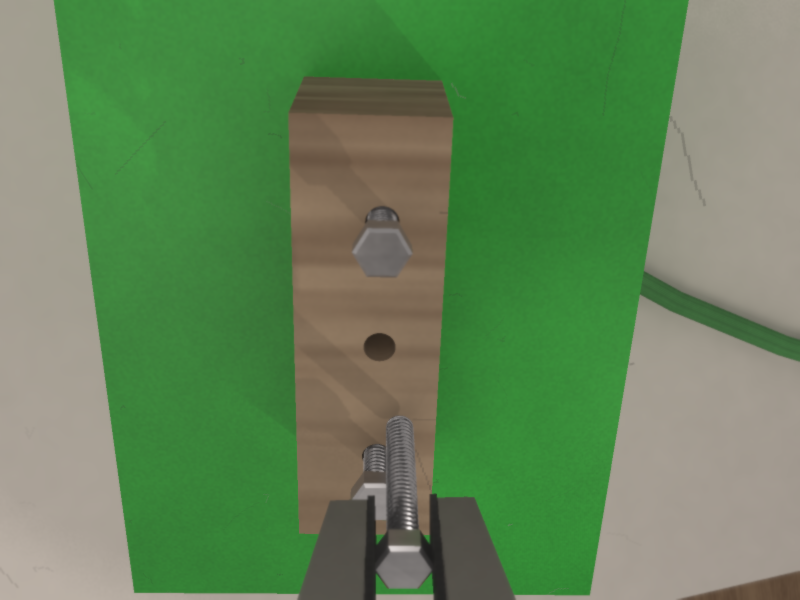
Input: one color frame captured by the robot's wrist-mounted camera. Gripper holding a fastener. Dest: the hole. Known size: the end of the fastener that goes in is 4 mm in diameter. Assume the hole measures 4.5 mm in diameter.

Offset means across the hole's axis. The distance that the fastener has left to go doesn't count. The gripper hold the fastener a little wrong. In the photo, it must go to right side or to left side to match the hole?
Left side

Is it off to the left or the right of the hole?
right

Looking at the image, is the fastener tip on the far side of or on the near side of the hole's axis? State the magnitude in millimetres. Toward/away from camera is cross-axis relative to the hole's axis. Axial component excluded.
12 mm to the far side

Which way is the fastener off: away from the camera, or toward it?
away

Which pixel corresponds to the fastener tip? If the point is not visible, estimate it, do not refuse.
(399, 426)

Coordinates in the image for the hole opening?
(379, 347)

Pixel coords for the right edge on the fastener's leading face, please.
(413, 425)

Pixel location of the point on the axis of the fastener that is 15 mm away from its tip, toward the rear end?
(401, 492)

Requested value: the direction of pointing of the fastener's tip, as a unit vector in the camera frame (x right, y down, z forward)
[-0.03, -0.43, 0.90]

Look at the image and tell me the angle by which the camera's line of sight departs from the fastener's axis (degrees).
34

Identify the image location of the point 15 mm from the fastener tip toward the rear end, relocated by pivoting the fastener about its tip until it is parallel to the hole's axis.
(401, 492)

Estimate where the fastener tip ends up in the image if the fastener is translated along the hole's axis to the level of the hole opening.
(399, 418)

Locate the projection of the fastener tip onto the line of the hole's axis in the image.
(379, 353)
